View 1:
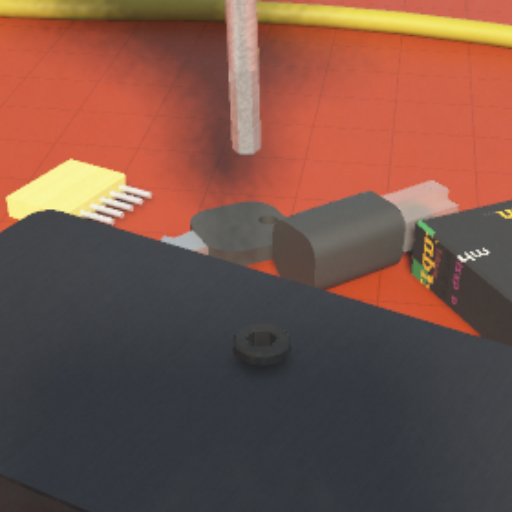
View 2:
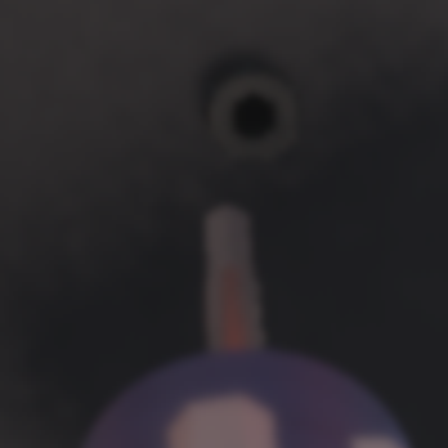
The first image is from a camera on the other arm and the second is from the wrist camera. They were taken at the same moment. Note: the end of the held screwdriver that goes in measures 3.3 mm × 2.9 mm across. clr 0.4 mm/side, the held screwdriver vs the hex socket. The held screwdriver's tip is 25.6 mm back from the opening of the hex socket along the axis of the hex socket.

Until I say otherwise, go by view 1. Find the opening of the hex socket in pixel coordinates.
(261, 337)
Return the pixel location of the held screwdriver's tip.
(246, 149)
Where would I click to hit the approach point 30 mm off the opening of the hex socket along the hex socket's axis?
(262, 115)
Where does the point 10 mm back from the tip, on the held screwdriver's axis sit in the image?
(243, 65)
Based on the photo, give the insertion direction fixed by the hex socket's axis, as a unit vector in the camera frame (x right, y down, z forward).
[-0.02, 0.77, 0.64]
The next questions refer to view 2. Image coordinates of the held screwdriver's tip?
(227, 225)
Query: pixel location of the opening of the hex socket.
(253, 116)
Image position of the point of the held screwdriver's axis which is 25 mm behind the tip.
(238, 399)
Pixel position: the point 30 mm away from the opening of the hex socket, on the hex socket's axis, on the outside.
(257, 245)
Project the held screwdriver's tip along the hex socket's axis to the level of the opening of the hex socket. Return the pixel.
(227, 118)
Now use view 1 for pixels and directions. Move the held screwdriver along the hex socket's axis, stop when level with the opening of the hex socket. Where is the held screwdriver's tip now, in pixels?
(248, 333)
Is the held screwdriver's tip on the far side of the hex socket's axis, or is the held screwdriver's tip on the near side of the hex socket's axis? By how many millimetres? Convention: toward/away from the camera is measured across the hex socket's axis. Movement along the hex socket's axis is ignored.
Far side, 1 mm
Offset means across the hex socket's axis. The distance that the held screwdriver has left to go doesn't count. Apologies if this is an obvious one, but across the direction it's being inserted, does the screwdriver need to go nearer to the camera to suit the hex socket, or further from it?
nearer
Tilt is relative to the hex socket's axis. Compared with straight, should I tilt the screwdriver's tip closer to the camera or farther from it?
Closer to the camera.
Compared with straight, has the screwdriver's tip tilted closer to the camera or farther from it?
Farther from the camera.
